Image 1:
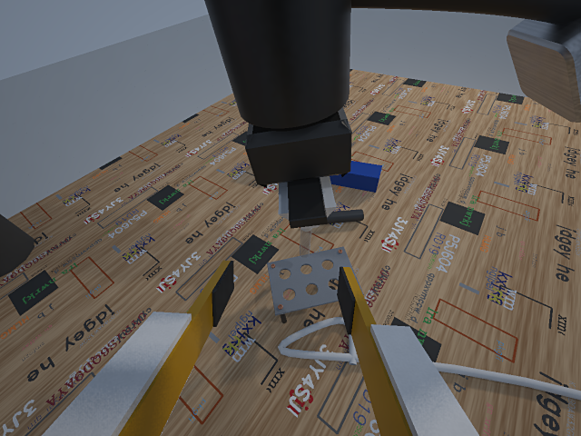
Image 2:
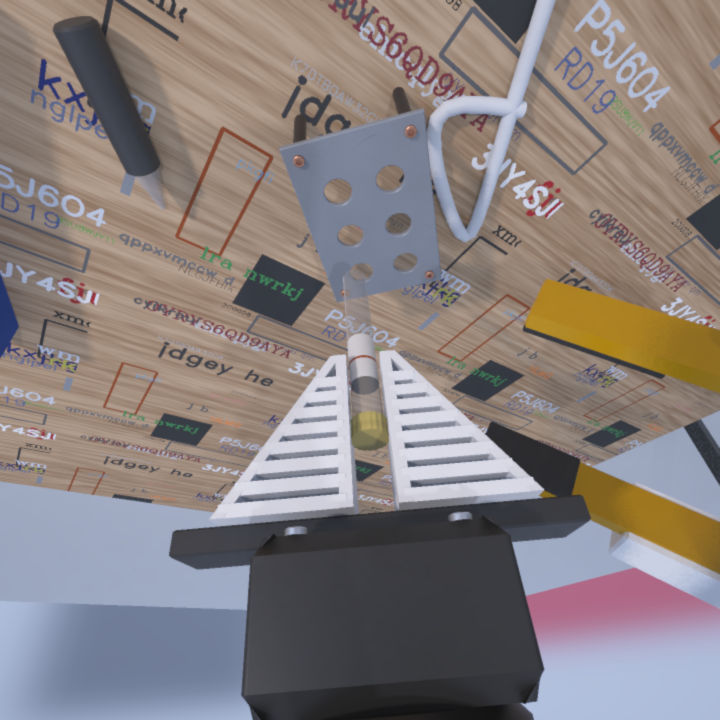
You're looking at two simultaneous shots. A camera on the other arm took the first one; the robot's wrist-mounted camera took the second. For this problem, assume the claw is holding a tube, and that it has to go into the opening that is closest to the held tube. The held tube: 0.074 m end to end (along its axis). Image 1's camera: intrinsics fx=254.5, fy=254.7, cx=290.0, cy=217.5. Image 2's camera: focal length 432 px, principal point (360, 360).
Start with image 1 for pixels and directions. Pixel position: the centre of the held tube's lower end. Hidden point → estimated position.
(304, 253)
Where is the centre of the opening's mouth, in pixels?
(306, 268)
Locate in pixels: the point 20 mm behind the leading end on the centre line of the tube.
(305, 240)
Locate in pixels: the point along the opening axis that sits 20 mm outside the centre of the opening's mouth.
(305, 257)
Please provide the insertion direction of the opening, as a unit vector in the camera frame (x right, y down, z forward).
[0.08, 0.66, 0.75]
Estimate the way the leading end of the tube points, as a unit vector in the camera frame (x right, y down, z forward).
[0.00, 0.66, 0.75]
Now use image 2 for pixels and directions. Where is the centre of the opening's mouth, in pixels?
(350, 236)
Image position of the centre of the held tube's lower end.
(354, 277)
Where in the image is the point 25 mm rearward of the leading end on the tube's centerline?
(358, 320)
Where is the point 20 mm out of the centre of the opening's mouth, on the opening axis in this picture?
(353, 267)
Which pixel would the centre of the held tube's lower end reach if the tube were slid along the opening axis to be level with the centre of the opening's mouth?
(350, 238)
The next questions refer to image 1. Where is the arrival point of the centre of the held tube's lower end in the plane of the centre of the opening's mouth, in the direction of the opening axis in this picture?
(305, 268)
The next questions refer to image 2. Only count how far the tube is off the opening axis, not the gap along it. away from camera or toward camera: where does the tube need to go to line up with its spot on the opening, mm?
toward camera, 1 mm
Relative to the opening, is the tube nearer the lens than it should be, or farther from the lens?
Farther
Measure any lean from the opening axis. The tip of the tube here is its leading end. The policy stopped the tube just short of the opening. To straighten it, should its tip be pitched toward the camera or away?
Its tip should be pitched toward the camera.
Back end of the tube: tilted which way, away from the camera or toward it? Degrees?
Toward the camera, 5°
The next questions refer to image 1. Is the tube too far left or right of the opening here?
left
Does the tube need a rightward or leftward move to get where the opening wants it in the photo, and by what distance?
Rightward, 1 mm
